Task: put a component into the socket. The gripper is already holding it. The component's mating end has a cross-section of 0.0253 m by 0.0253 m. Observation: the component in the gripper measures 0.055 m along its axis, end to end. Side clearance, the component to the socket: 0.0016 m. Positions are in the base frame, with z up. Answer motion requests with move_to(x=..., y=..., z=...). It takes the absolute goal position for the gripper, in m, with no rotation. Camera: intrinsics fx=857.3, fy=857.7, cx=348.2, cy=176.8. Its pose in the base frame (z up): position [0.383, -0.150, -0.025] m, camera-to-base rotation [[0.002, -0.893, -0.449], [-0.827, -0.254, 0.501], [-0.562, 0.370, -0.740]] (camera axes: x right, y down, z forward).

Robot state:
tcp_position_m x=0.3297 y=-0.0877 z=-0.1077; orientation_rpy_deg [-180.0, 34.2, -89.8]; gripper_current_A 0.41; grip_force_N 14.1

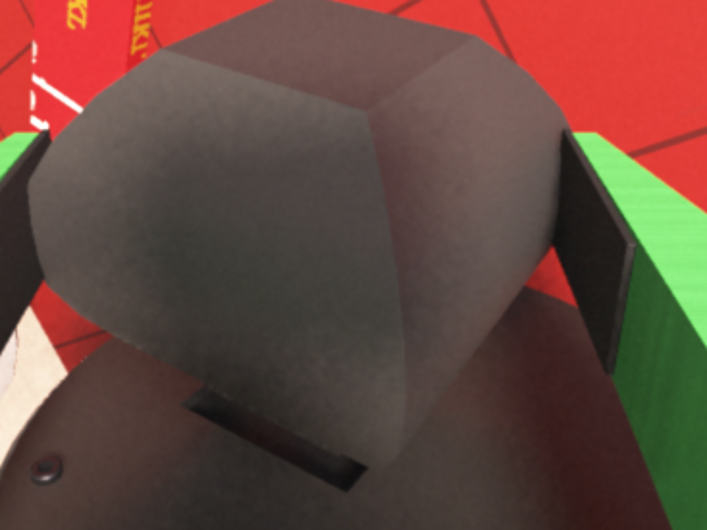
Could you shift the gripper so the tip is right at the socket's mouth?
move_to(x=0.3281, y=-0.0879, z=-0.1087)

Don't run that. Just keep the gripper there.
move_to(x=0.3297, y=-0.0877, z=-0.1077)
